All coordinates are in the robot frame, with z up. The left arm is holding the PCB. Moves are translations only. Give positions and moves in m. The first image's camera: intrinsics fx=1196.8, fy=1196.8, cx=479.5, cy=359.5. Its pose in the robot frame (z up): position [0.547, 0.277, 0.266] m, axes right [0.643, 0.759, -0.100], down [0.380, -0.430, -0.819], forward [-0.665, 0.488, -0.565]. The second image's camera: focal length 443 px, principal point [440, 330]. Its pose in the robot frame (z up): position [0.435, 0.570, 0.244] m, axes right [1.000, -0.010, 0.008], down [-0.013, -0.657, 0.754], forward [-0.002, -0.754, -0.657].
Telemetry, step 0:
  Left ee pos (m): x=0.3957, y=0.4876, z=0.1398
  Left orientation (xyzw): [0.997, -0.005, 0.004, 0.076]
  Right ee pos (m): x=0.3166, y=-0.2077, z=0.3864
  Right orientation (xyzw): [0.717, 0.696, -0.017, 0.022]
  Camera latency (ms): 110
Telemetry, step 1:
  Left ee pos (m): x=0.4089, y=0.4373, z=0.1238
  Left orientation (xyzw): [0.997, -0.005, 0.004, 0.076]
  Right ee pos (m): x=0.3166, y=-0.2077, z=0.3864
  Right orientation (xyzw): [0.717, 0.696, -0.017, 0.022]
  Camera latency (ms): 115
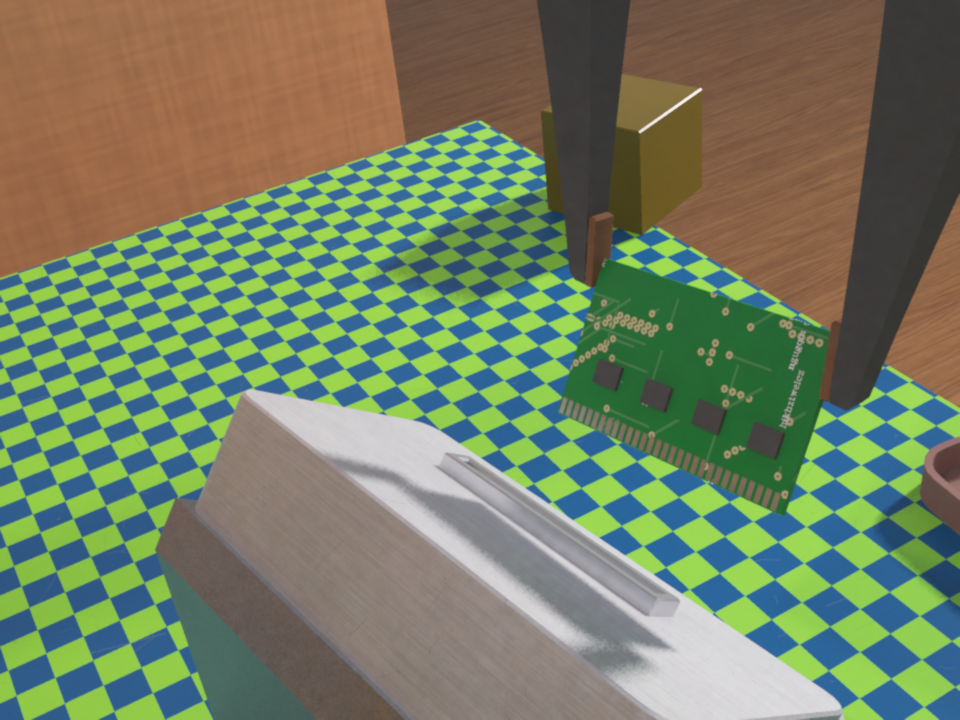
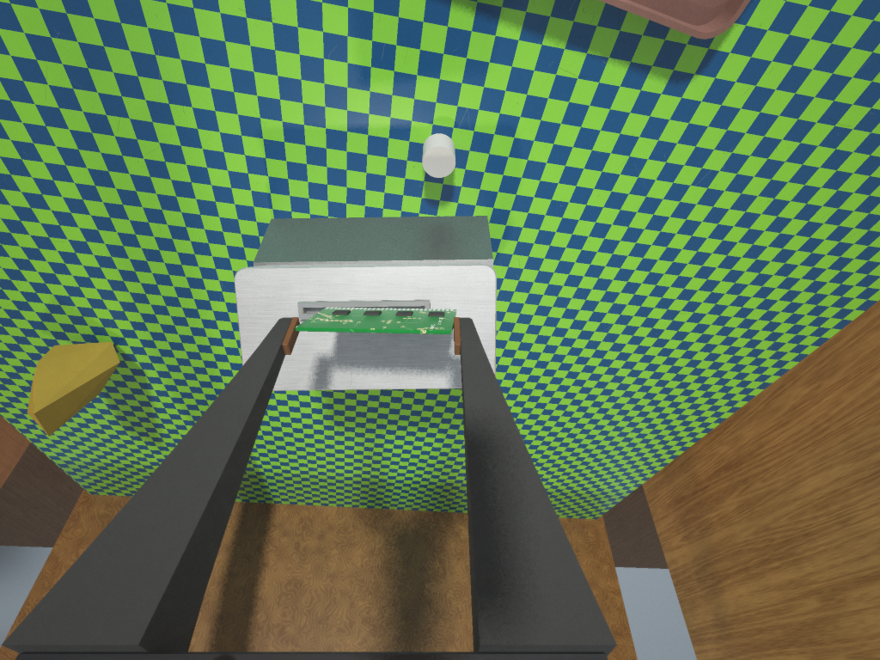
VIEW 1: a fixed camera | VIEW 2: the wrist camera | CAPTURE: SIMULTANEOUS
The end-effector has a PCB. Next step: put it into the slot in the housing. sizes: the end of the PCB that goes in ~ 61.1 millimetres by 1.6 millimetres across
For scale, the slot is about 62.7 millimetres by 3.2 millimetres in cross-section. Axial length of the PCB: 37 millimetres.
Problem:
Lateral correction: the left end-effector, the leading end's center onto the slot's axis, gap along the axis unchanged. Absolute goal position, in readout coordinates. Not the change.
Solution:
x=0.3923, y=0.4348, z=0.1258

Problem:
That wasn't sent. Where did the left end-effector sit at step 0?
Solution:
x=0.3957, y=0.4876, z=0.1398

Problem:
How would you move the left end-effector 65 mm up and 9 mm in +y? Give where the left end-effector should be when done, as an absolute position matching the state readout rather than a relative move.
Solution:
x=0.4089, y=0.4463, z=0.1888
